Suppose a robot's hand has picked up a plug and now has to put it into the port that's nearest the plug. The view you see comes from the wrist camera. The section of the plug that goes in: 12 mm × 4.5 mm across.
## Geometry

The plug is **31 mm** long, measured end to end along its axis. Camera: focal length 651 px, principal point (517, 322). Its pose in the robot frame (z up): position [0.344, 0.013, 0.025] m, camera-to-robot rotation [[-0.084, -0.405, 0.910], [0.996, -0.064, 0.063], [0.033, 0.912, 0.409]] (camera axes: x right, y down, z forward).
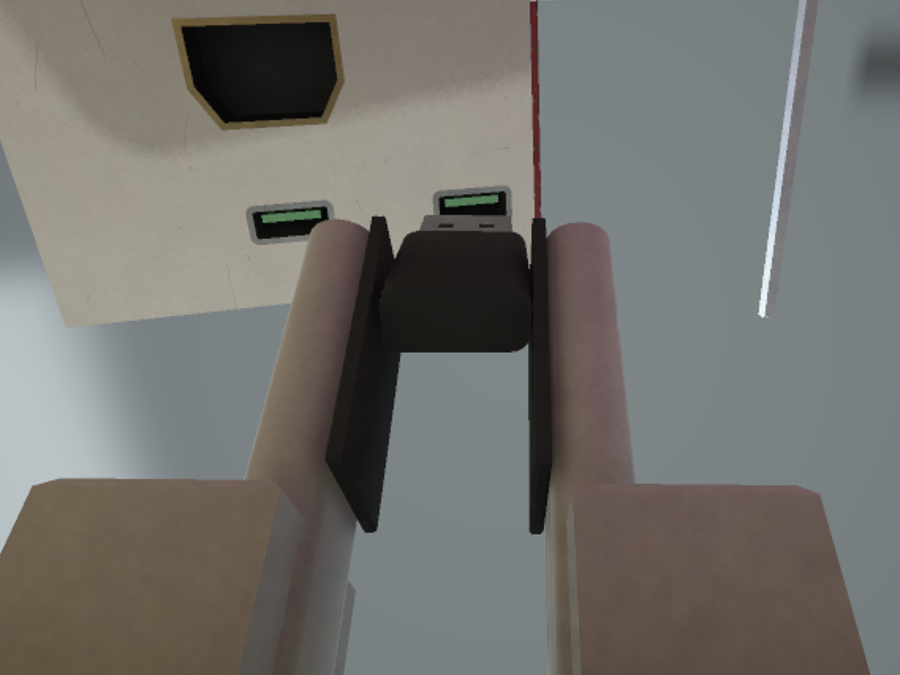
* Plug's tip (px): (468, 230)
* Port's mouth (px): (473, 206)
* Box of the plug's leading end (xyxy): [424, 214, 511, 246]
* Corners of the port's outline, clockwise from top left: (438, 196), (505, 191), (506, 216), (440, 222)
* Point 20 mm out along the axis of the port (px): (494, 237)
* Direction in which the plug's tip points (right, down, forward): [-0.03, -0.40, 0.91]
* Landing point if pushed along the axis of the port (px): (444, 190)
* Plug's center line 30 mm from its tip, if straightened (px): (515, 311)

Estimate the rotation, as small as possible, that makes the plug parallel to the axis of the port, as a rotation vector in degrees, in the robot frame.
[0, 0, -11]

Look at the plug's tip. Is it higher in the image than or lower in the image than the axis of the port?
Higher

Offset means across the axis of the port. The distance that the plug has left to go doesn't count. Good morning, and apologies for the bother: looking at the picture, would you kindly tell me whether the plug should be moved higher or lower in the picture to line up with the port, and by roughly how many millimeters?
Lower, by 3.3 mm

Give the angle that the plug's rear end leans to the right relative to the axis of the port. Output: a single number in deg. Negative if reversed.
-11

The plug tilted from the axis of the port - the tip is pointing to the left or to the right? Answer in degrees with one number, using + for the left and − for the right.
-11

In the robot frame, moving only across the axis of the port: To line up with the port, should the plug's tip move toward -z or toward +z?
+z

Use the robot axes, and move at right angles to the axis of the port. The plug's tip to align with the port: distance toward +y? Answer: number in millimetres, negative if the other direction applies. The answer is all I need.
4.9

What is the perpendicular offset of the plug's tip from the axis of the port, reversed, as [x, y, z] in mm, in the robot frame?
[0.7, 4.9, 3.5]

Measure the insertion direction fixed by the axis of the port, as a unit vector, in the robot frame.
[0.99, -0.14, 0.00]
